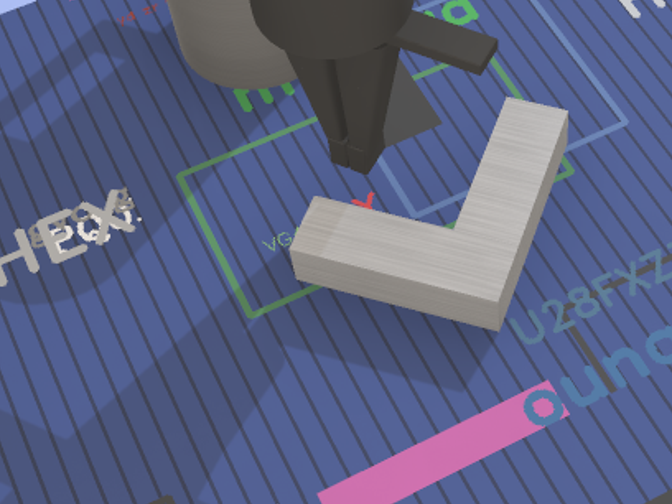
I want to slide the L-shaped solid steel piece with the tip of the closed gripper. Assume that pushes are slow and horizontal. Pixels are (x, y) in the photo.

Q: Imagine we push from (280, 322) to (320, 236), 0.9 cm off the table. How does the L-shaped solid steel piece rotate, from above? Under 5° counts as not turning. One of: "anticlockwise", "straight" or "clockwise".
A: clockwise
